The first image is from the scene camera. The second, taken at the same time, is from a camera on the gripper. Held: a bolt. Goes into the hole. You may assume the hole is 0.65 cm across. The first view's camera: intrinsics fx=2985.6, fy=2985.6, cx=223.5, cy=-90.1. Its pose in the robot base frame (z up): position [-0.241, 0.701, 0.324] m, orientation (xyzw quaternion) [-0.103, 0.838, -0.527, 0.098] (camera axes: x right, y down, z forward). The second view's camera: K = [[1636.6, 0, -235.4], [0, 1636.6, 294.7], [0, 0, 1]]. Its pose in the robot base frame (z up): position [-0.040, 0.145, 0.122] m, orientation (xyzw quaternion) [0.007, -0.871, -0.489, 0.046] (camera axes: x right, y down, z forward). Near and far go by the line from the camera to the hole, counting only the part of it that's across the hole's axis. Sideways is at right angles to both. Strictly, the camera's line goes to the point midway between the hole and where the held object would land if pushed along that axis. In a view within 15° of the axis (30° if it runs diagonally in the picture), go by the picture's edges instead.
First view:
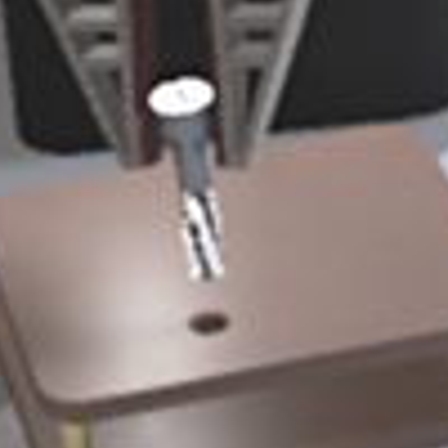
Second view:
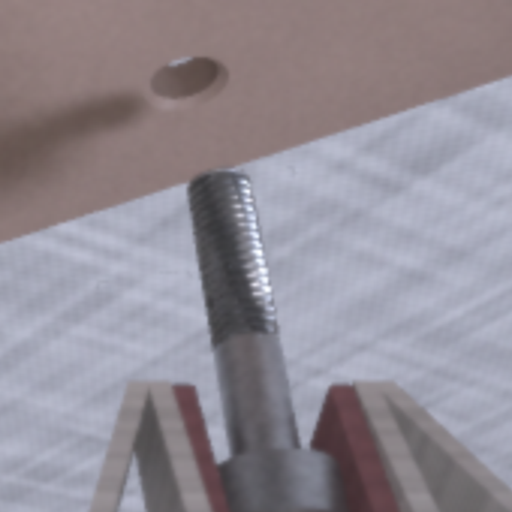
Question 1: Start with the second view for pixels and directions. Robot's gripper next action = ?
Tilt the bolt's rear end 4° right, pivoting on its tip. Move the bolt 0.6 mm left and 0.8 mm toward the camera. Then guide it straight in.
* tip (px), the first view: (208, 271)
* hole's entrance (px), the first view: (208, 322)
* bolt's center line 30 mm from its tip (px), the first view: (186, 125)
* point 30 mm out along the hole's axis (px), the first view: (198, 179)
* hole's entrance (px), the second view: (185, 84)
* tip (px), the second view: (218, 183)
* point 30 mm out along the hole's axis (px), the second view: (257, 356)
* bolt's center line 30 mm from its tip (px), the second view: (269, 479)
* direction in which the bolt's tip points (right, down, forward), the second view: [0.00, -0.86, 0.52]
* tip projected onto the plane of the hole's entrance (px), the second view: (192, 87)
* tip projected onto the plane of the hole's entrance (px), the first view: (212, 324)
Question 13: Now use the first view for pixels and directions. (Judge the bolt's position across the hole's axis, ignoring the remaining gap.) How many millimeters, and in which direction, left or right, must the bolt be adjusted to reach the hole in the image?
0.6 mm, left
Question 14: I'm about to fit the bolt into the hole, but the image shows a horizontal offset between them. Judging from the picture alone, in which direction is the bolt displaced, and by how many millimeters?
Right, 0.6 mm.
